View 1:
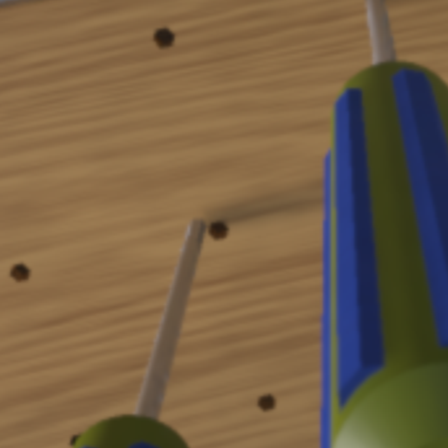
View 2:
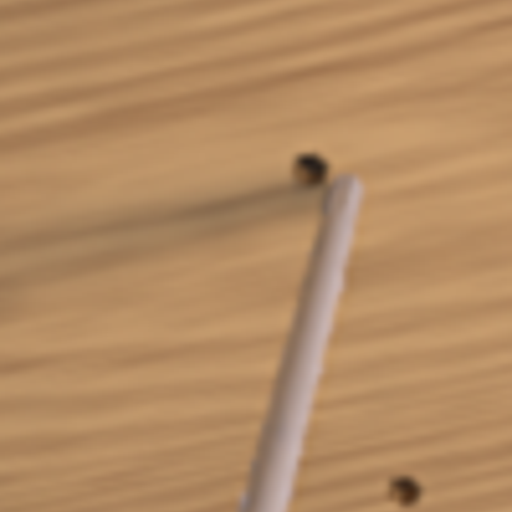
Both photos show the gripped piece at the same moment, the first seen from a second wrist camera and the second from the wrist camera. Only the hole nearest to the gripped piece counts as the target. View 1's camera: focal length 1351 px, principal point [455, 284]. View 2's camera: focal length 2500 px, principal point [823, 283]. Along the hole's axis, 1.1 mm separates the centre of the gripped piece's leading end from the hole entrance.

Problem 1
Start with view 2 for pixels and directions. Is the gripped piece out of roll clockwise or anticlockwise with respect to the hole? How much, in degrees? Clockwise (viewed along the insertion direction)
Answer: Can't tell exactly from this view: probably between 21° clockwise and 16° anticlockwise. I'd look again from closer, or from another side.
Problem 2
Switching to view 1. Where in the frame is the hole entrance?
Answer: [218, 230]
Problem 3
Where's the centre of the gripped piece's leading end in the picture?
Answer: [197, 225]
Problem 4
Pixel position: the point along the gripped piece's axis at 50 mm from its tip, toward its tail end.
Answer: [164, 351]
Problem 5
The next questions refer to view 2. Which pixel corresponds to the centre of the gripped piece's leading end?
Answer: [346, 187]
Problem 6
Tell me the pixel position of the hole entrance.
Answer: [309, 169]
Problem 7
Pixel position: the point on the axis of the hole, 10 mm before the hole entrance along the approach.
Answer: [298, 208]
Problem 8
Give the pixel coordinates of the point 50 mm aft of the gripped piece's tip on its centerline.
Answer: [284, 425]
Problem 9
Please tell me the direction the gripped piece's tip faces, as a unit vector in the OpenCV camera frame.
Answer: [-0.09, -0.38, 0.92]
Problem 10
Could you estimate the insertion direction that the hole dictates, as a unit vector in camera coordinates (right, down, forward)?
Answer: [-0.09, -0.38, 0.92]
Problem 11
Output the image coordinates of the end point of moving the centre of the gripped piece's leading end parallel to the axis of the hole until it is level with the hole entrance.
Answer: [347, 183]
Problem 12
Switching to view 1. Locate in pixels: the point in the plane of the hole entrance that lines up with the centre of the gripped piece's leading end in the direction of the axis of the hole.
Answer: [198, 223]
